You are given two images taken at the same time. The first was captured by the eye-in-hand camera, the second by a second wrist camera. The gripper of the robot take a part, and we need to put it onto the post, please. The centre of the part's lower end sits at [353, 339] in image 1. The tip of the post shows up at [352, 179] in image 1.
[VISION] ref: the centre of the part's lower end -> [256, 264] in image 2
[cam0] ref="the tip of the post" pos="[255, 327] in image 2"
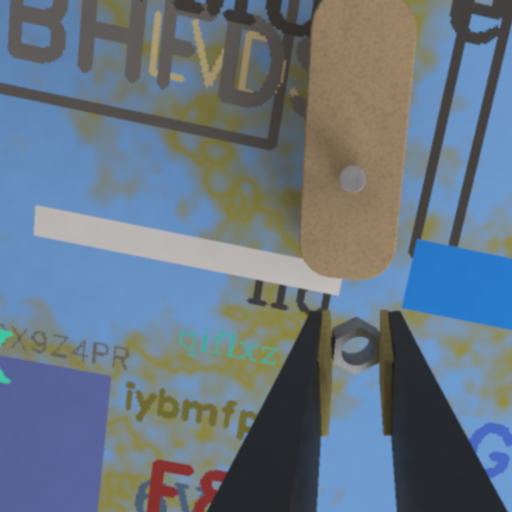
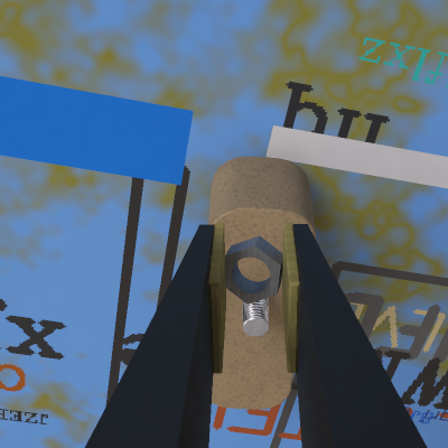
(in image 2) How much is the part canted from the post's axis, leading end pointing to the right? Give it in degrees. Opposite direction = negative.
10.5
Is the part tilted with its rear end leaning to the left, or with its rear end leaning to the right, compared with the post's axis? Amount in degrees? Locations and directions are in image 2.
left, 10.5°
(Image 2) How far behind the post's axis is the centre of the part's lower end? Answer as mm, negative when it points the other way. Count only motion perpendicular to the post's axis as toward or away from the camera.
-32
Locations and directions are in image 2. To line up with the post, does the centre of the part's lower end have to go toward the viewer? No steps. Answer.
no
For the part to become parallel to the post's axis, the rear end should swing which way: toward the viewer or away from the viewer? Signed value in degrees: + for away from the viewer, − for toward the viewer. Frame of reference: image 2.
15.8
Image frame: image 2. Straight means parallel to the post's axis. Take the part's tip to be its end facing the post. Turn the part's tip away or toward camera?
toward
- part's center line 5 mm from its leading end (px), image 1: [357, 351]
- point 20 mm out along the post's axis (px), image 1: [352, 178]
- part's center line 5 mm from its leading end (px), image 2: [251, 275]
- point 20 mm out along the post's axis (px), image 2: [256, 396]
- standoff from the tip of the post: 18 mm
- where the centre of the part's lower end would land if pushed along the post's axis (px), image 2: [255, 206]
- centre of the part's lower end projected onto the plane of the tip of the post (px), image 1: [353, 321]
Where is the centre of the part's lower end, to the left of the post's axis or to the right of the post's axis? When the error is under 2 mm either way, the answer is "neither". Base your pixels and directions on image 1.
neither
